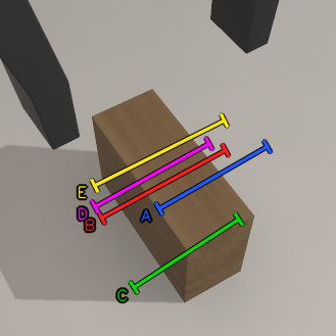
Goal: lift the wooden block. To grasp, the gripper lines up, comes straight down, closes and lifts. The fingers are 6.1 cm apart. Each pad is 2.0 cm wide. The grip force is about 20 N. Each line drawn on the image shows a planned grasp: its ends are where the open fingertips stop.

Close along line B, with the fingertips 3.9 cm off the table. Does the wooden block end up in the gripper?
Yes.
